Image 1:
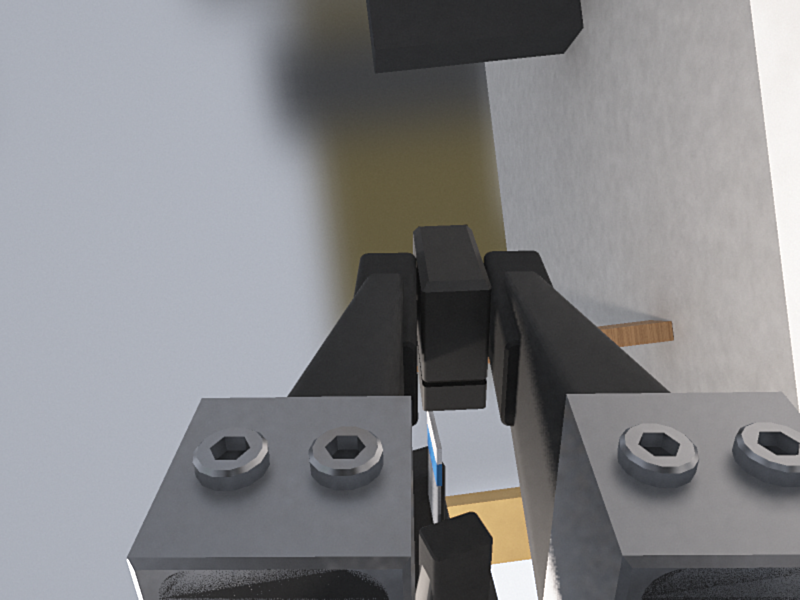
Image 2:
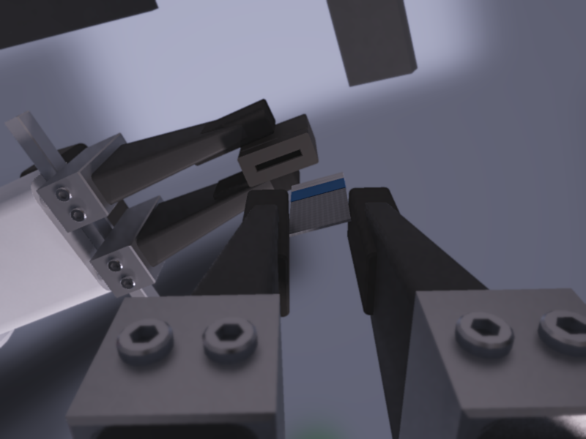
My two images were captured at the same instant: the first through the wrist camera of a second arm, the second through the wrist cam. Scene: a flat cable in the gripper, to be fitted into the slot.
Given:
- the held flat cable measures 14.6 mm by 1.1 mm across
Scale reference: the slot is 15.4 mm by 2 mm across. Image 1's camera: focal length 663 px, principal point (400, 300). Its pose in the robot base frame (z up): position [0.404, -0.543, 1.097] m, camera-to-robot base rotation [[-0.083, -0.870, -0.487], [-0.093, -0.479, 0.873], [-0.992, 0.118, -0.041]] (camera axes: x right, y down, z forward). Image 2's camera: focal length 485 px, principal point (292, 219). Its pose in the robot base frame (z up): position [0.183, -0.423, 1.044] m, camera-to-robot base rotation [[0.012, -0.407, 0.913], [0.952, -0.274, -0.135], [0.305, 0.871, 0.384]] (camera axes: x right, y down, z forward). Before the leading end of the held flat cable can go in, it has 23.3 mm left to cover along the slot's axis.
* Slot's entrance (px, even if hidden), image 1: (447, 369)
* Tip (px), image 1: (434, 427)
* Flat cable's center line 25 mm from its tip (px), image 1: (434, 513)
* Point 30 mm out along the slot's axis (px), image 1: (445, 488)
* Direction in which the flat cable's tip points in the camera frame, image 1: [-0.02, -0.89, -0.45]
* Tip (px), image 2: (317, 180)
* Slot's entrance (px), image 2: (278, 160)
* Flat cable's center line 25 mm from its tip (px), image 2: (319, 224)
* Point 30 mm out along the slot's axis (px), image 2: (275, 200)
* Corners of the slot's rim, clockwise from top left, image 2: (254, 166), (299, 149), (301, 155), (257, 171)
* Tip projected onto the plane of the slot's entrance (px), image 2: (313, 152)
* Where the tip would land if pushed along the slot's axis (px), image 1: (434, 336)
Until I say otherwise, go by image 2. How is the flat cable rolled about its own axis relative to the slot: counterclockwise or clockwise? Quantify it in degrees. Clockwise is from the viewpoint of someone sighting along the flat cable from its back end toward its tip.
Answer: Clockwise, 3°
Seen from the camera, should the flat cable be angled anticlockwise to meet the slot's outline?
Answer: Yes
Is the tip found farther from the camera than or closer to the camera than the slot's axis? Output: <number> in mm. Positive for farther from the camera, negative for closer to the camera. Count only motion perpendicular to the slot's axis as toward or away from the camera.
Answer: -2.4
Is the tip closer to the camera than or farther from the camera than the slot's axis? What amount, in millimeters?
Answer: Closer, 2.4 mm
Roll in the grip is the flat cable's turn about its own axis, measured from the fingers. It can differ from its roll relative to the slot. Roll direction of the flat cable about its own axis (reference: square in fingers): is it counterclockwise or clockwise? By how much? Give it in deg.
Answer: Counterclockwise, 16°
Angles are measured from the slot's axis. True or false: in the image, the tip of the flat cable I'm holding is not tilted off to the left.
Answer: True
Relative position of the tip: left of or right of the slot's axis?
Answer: Right
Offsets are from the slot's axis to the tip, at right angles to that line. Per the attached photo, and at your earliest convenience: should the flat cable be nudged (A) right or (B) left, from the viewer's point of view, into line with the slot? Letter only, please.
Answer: B
